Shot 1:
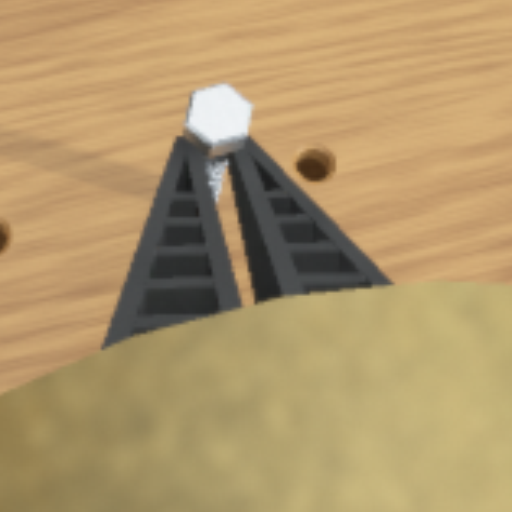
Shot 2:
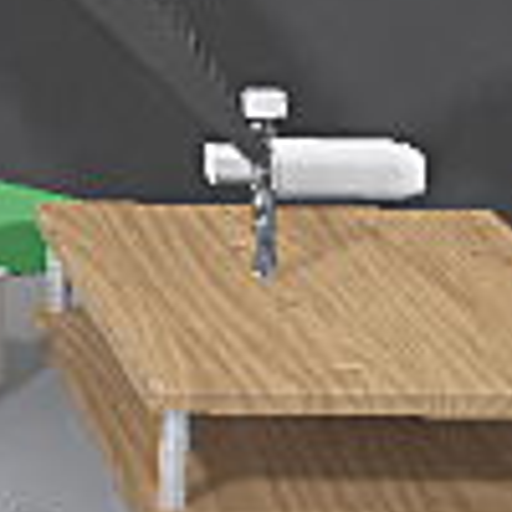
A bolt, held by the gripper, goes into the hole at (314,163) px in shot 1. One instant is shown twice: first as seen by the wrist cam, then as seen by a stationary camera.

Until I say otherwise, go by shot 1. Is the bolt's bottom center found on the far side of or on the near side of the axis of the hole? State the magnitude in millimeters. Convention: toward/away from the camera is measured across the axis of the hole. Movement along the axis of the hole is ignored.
near side, 12 mm

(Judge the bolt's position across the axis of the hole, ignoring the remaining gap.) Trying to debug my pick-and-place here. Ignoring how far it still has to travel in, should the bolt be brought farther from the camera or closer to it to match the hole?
Farther

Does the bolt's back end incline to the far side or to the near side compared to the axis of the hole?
near side

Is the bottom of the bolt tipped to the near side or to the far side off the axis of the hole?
far side

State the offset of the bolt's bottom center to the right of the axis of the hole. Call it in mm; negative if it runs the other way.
-15

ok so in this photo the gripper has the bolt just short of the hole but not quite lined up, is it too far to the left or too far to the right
too far to the left
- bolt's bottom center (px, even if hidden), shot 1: (200, 200)
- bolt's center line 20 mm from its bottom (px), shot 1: (209, 156)
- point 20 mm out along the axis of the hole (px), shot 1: (336, 108)
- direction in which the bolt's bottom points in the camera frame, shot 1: [0.00, 0.23, 0.97]
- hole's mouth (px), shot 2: (293, 302)
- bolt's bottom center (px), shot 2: (264, 275)
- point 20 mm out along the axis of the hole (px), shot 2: (300, 200)
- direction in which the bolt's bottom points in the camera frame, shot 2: [0.01, 0.98, 0.18]
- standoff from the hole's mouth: 1 mm
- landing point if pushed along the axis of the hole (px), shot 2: (263, 280)
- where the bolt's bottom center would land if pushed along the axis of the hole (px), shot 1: (200, 202)
